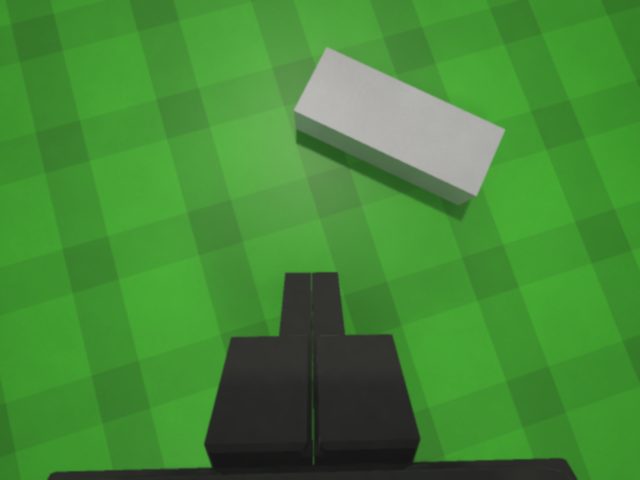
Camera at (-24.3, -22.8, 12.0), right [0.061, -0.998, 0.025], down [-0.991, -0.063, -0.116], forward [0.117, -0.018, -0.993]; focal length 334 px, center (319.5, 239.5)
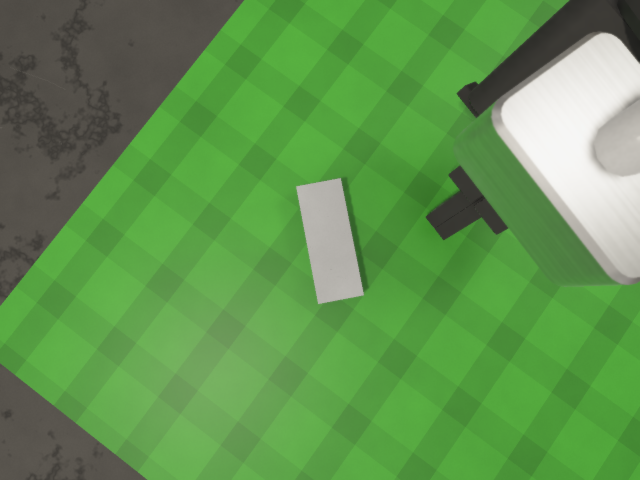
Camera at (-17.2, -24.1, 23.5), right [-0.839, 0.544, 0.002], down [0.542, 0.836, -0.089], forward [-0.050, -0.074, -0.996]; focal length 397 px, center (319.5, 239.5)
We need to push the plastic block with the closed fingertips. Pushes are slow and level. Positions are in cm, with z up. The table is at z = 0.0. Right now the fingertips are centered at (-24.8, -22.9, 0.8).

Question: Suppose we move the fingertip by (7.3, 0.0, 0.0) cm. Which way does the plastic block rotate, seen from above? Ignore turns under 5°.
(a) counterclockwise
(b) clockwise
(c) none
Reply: b

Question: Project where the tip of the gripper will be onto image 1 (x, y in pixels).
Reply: (323, 87)

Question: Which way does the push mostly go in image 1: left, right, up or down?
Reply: up

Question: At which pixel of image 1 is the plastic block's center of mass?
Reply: (395, 129)

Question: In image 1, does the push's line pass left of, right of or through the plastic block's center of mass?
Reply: Left of it
